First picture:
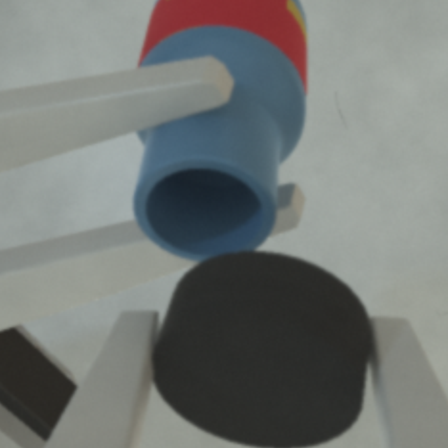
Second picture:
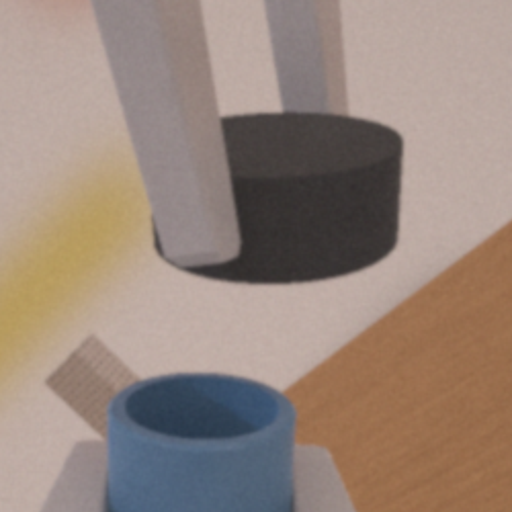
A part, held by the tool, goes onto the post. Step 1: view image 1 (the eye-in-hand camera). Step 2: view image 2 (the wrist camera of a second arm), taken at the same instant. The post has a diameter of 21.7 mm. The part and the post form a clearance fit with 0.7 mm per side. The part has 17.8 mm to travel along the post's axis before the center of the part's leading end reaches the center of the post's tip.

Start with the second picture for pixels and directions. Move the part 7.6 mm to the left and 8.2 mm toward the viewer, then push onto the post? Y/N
No. Swing the part's tail end 3.7° to the right and 6.7° away from the viewer, pivoting on its leading end. Then make that move, and guide it straight on.
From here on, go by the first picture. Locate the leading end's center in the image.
[270, 322]
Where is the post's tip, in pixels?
[204, 214]
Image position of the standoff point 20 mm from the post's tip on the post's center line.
[190, 315]
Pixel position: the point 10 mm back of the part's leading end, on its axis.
[257, 379]
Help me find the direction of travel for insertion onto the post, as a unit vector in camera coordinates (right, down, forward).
[0.05, -0.72, 0.70]
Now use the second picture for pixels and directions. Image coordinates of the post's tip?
[202, 405]
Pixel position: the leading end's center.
[274, 238]
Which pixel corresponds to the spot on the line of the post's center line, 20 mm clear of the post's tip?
[206, 233]
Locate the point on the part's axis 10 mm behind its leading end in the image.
[273, 152]
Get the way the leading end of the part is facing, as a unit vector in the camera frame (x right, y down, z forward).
[0.05, 0.88, 0.47]
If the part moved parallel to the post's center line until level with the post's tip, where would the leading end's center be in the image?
[267, 381]
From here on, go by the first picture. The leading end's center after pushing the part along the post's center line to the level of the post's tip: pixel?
[274, 232]
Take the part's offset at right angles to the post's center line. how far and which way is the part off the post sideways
10.8 mm right
